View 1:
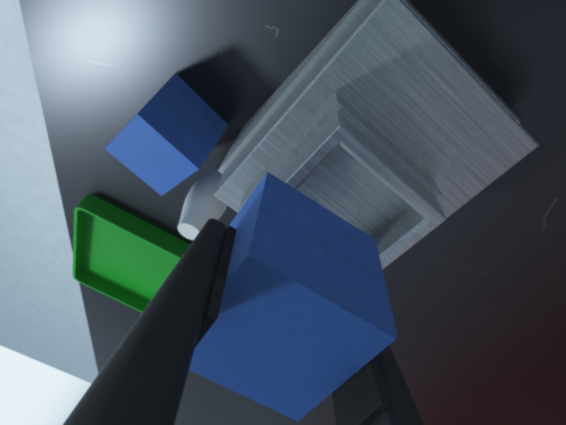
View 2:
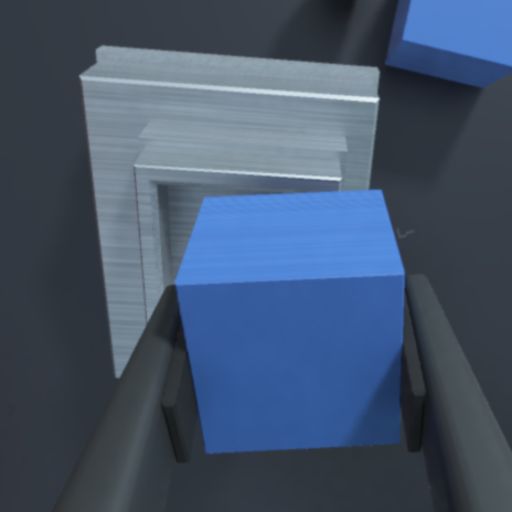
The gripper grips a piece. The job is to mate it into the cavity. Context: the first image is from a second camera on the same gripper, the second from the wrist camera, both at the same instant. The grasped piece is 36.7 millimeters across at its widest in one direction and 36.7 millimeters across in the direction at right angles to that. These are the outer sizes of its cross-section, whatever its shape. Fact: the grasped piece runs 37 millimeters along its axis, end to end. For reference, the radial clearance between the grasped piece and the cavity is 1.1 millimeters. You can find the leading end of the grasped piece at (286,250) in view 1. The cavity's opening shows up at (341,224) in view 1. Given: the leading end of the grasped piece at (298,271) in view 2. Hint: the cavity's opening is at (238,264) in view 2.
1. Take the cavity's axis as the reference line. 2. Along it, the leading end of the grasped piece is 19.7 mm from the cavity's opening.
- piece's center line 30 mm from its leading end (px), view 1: (279,325)
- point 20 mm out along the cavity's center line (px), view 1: (345,260)
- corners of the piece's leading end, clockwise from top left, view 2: (204,196), (381,189), (380,335), (225,343)
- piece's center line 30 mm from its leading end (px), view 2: (297,347)
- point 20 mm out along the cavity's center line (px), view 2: (230,304)
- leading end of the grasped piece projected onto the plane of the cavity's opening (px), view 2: (299,234)
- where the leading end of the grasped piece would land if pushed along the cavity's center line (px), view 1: (289,216)
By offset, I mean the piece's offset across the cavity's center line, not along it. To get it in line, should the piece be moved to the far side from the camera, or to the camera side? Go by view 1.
To the far side from the camera, 3.4 mm.
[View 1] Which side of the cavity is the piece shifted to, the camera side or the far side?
The camera side, 3.4 mm.
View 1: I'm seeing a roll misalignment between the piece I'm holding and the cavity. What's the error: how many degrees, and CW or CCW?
6.4° CCW
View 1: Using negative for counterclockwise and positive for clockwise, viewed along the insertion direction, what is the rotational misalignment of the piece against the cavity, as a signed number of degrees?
-6.4°
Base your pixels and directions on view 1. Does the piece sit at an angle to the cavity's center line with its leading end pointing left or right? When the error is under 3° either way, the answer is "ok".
ok
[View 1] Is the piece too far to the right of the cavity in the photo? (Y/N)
N
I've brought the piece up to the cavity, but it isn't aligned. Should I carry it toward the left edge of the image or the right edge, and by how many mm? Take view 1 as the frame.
The right edge, 17.4 mm
